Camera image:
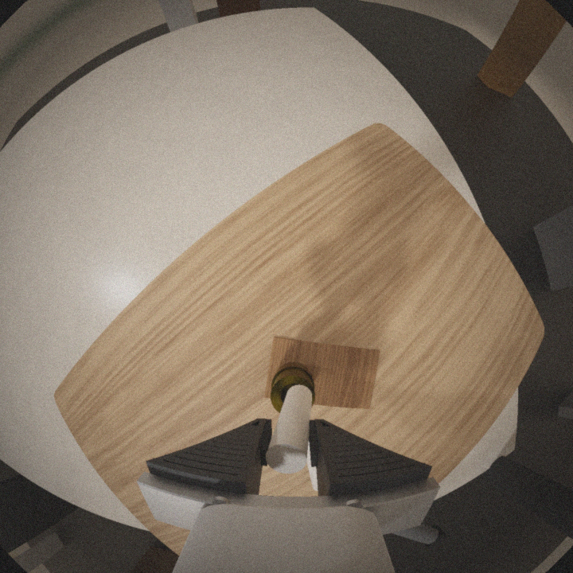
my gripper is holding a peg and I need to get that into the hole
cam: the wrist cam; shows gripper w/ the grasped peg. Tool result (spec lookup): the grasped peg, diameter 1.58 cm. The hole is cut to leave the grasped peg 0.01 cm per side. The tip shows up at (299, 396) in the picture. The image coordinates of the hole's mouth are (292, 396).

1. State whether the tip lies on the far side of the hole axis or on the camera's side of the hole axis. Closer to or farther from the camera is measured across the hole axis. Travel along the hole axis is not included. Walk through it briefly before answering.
Tip at (299, 396), hole at (292, 396)
Gap along the axis ≈ 8.1 mm
Pushed straight in, it lands at (299, 393)
Its miss has a component of 3.5 px towards the camera
Scale that way ≈ 1.43 px/mm
Offset = 3.5 / 1.43 = 2.4 mm
Final answer: camera's side
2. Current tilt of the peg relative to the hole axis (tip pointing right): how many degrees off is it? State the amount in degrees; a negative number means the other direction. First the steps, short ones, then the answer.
Tip at (299, 396)
50 mm back along its center line: (290, 440)
If it were straight, that would be at (302, 427)
The difference has a component of 12.4 px left
At about 2.36 px/mm, that's 12.4 / 2.36 = 5.3 mm
Its rear end leans asin(5.3 / 50) = 6° that way, so its tip points right
Final answer: 6
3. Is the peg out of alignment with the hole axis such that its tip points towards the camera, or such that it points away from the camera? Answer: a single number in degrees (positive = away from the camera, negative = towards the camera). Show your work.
If it were straight, the peg would be seen about 16° from end-on
It's seen about 24° from end-on
Its rear end leans 24 - 16 = 8° away from the camera, so its tip points towards the camera
Final answer: -8
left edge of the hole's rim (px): (280, 397)
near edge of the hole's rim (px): (292, 385)
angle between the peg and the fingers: 6°
